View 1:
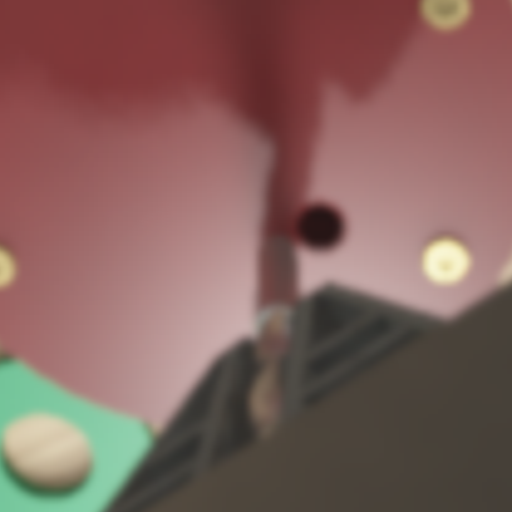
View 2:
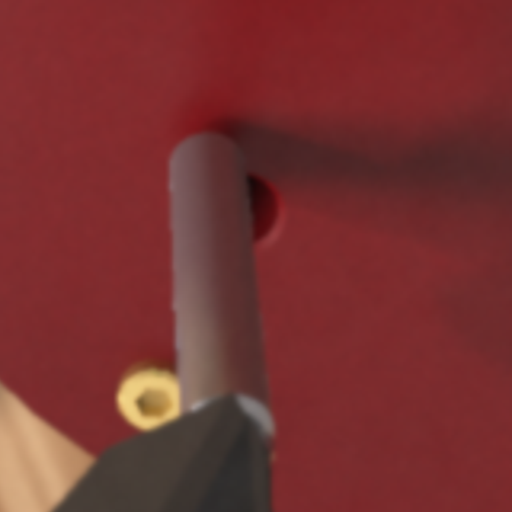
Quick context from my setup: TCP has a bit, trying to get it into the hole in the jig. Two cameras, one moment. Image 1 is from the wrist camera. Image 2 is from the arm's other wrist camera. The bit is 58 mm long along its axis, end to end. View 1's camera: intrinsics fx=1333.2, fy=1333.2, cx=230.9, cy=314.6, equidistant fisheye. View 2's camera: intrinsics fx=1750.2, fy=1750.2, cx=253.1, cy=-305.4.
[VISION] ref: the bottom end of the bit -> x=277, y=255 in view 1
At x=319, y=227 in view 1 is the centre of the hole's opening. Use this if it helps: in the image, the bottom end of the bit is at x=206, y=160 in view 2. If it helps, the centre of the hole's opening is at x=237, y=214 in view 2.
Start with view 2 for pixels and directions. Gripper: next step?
Swing the bit's rear end 3.0 deg left and 4.3 deg closer to the camera, pivoting on its leading end. Move the bit 2.2 mm right and 5.5 mm farther from the camera. Then push it straight in.
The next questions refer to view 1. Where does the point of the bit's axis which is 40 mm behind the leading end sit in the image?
x=280, y=384
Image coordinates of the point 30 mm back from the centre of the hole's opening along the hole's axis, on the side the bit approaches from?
x=311, y=328
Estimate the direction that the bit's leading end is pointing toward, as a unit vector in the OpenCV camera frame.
[0.03, -0.34, 0.94]
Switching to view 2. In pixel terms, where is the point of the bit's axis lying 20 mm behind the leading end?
x=221, y=360
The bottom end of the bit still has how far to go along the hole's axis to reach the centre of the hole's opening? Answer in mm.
2.0 mm
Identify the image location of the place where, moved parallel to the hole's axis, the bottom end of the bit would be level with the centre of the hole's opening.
x=207, y=146
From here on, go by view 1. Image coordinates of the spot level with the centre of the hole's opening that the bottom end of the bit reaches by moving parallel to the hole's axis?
x=278, y=250
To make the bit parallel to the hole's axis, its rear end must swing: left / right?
left
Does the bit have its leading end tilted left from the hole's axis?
yes
